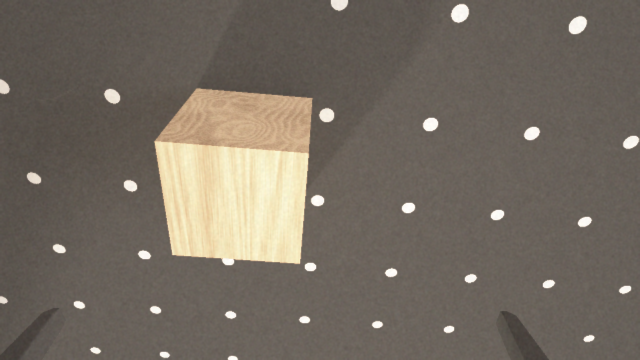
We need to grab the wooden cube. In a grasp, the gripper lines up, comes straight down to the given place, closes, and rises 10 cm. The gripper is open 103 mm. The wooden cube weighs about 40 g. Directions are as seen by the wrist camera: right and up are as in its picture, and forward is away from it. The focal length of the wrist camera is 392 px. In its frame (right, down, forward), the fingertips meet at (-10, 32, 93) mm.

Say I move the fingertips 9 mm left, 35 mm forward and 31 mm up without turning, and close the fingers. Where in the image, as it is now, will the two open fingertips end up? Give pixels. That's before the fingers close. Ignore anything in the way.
(106, 183) and (421, 184)

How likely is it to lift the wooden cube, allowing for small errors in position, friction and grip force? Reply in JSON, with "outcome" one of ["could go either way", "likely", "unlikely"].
{"outcome": "likely"}

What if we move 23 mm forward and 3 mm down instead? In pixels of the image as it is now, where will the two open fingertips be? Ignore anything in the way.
(113, 297) and (462, 299)

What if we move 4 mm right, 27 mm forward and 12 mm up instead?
(133, 246) and (471, 247)

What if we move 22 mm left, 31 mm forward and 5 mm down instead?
(56, 296) and (383, 298)

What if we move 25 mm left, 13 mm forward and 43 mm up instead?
(3, 138) and (384, 140)

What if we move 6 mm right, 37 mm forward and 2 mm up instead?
(153, 269) and (464, 271)

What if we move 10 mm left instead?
(20, 314) and (454, 316)
